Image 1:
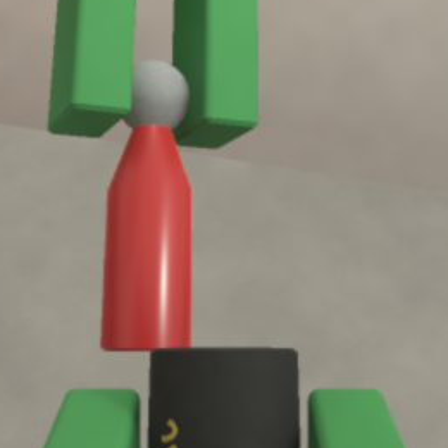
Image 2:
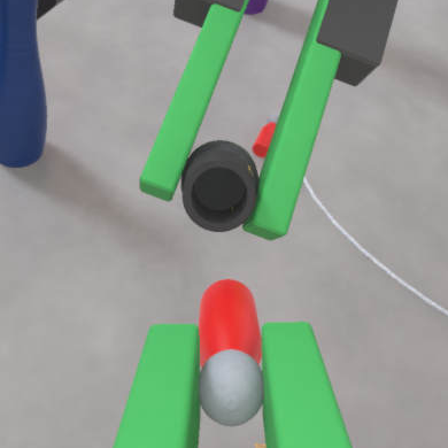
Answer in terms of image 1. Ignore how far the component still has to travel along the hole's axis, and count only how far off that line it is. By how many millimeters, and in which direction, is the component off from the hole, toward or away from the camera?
24.8 mm away from the camera
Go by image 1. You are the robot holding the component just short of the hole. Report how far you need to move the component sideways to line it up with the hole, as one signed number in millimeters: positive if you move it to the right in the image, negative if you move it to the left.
+10.4 mm
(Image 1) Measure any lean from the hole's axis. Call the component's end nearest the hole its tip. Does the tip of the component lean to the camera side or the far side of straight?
It leans to the far side, by 2.2°.
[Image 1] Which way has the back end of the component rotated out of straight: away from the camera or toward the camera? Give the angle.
Toward the camera, 2.2°
